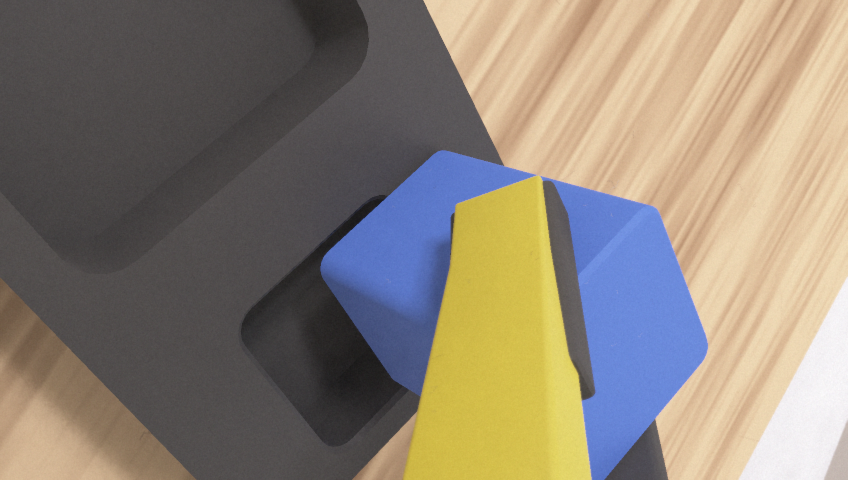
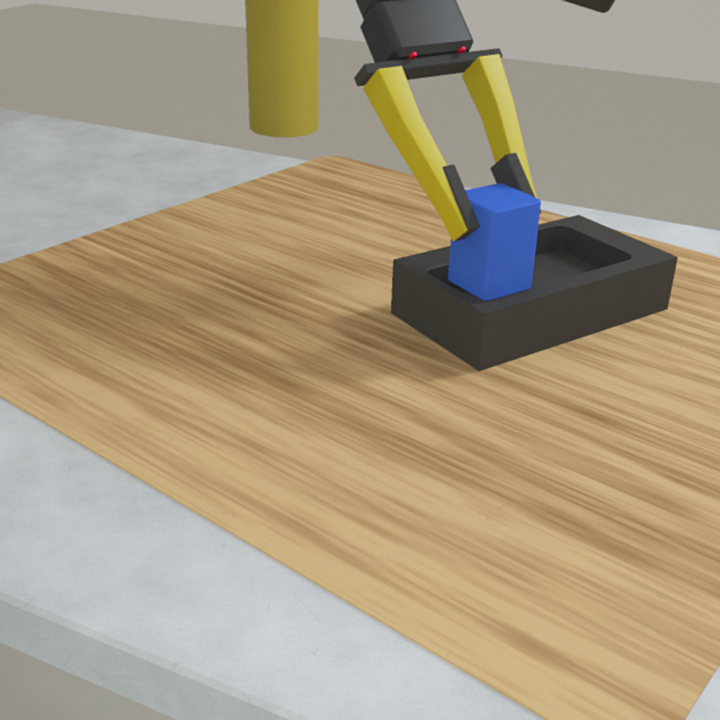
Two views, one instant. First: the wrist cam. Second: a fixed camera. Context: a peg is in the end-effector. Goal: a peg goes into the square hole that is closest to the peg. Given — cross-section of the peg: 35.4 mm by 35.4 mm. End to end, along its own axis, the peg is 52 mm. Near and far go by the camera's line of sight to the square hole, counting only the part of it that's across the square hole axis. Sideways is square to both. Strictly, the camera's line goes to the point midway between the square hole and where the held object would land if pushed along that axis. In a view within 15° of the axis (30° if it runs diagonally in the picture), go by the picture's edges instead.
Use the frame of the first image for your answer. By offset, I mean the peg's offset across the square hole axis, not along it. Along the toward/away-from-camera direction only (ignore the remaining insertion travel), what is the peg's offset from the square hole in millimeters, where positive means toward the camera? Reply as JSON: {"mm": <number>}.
{"mm": -6}
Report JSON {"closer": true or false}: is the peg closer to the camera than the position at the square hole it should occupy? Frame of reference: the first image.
{"closer": false}
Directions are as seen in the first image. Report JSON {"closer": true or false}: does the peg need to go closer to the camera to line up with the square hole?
{"closer": true}
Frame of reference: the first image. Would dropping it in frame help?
Yes
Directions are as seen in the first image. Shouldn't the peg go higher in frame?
No
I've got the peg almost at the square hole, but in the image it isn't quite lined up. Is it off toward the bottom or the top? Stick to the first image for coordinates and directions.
top
